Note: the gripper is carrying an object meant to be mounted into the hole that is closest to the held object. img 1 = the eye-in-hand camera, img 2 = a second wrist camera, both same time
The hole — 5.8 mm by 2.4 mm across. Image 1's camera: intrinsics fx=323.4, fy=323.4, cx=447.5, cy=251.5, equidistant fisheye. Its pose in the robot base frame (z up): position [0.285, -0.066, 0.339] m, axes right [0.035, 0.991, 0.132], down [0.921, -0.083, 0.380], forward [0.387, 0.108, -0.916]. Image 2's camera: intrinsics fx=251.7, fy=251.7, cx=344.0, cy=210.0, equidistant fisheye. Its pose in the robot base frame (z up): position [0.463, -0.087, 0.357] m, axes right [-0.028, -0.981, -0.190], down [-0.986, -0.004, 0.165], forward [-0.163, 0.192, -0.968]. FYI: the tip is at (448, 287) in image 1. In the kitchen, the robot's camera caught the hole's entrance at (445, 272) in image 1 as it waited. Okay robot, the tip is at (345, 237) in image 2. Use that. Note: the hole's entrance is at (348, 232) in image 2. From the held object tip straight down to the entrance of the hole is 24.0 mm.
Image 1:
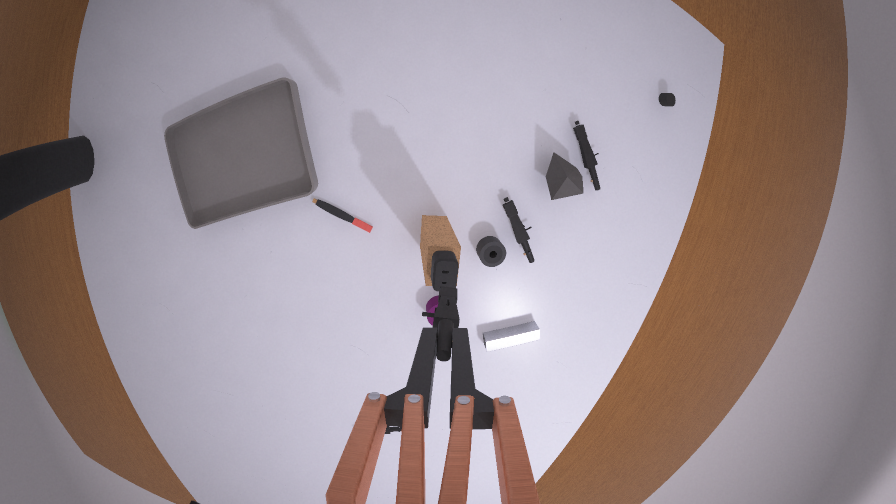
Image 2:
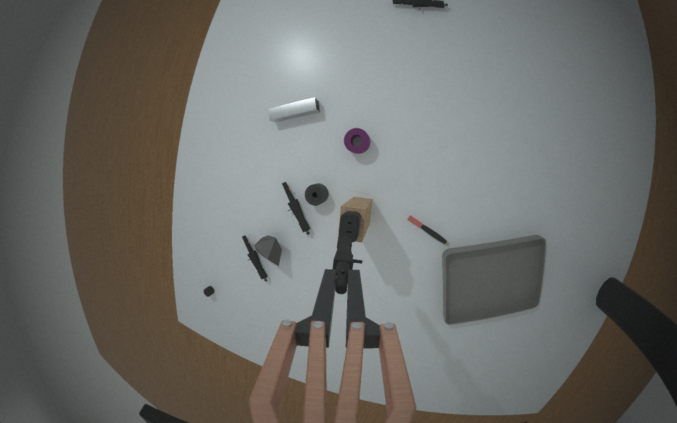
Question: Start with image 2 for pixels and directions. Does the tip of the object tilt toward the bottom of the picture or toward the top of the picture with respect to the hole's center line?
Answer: Up
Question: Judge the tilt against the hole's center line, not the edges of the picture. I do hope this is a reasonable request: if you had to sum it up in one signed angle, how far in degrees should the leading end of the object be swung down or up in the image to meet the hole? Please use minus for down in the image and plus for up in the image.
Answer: -6°
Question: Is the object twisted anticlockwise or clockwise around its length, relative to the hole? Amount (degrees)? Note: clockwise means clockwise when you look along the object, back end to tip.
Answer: Unclear from this view: somewhere between 25° clockwise and 14° anticlockwise. A closer look or another angle would help.
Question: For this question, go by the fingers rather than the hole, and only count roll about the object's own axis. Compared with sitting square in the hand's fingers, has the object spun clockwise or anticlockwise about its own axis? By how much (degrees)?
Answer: Unclear from this view: probably between 14° clockwise and 24° anticlockwise. I'd look again from closer, or from another side.
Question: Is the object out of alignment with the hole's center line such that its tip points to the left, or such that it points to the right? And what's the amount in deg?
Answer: Left, 9°
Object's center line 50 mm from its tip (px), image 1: (446, 320)
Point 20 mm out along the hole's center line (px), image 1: (448, 283)
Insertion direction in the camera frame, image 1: [-0.13, -0.38, 0.92]
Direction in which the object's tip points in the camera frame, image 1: [0.03, -0.28, 0.96]
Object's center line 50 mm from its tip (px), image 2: (343, 262)
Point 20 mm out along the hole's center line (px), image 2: (345, 237)
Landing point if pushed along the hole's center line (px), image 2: (349, 231)
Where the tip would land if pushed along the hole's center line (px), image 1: (444, 273)
